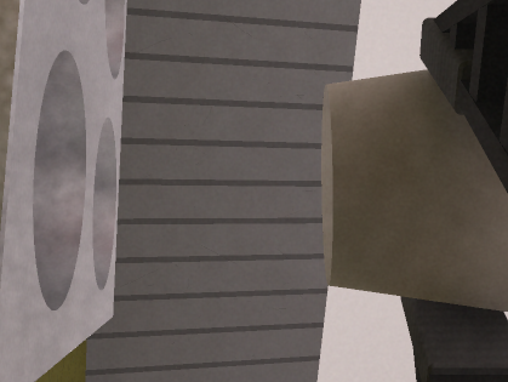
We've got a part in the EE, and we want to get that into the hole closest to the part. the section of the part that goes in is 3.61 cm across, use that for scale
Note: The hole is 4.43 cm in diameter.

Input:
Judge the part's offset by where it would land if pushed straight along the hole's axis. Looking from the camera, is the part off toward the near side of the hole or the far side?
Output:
Near side

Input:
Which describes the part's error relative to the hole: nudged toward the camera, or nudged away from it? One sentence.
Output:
It's nudged toward the camera.

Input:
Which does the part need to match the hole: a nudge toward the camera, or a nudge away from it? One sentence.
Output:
It needs a nudge away from the camera.

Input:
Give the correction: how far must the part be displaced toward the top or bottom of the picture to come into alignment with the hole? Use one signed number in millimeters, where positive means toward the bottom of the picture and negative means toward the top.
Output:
-1.0 mm

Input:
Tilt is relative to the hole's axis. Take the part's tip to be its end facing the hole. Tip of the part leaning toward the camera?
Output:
No

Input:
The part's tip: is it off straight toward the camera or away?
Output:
Away, by 9°.

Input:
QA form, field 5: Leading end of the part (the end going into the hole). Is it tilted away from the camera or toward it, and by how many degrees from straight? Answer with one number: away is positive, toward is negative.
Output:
9°
